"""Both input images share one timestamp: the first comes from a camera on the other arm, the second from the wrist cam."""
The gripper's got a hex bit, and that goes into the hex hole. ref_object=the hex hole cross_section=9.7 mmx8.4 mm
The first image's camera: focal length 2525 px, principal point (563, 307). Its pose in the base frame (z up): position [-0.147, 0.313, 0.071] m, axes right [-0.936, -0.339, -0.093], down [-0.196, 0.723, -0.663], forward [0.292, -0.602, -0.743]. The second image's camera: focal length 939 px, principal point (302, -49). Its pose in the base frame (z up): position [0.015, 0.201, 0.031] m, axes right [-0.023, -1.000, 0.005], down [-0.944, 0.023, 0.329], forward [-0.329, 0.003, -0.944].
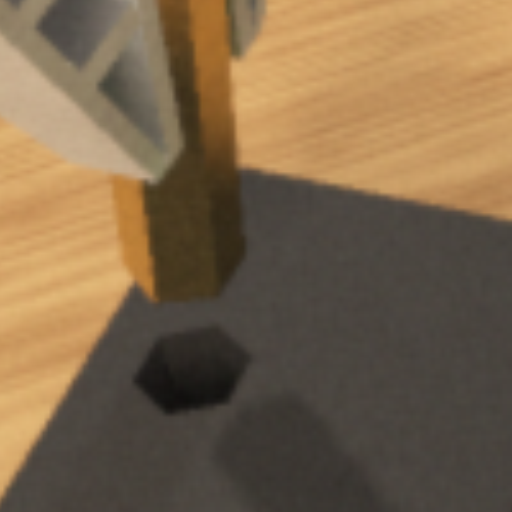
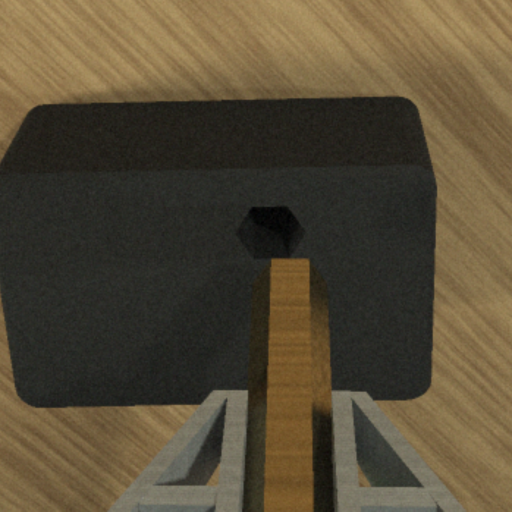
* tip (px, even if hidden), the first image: (185, 264)
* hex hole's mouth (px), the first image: (192, 369)
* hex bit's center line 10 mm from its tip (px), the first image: (175, 177)
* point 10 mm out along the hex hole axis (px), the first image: (165, 284)
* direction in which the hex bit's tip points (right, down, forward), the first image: [-0.05, 0.63, 0.78]
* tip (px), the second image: (289, 279)
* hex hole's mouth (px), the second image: (270, 233)
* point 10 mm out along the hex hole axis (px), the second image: (268, 282)
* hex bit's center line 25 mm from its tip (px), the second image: (288, 468)
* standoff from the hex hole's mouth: 9.4 mm
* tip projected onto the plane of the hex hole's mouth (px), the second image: (290, 233)
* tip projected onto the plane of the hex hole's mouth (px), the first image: (209, 344)

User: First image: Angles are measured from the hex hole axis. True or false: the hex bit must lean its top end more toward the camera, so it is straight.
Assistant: False

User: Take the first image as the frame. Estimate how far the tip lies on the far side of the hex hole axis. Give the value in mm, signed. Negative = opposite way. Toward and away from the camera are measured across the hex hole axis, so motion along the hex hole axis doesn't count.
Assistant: +2.0

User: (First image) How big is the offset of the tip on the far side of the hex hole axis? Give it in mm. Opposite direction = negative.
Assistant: +2.0

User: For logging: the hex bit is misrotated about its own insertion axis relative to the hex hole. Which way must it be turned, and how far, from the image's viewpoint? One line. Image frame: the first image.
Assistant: counterclockwise 2 degrees

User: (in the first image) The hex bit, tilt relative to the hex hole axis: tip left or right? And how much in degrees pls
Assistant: left, 7°

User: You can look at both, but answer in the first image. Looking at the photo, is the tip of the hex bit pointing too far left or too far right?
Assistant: It's pointing too far left.

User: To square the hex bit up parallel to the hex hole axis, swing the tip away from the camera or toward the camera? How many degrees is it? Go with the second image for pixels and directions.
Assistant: away, 8°
